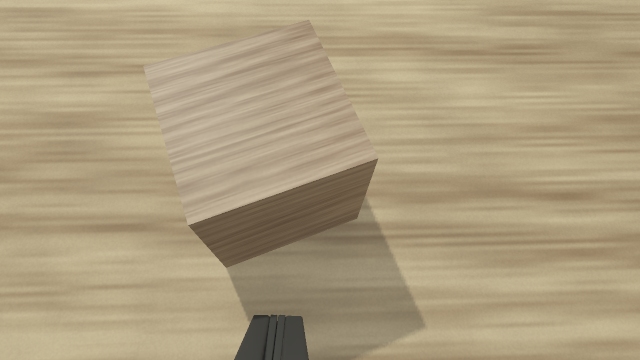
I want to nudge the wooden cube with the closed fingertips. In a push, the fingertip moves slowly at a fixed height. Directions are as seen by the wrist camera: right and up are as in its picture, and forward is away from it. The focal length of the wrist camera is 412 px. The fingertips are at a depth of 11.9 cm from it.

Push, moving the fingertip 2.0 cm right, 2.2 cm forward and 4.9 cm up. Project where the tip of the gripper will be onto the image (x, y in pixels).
(342, 169)

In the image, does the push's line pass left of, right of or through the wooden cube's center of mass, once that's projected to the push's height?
Right of it

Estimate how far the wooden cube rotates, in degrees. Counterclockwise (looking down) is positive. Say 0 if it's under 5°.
33

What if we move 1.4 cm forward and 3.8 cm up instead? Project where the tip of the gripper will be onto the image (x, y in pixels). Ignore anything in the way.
(282, 201)

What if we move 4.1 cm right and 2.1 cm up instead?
(418, 264)

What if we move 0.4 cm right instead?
(293, 336)

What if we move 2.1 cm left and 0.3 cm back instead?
(202, 340)
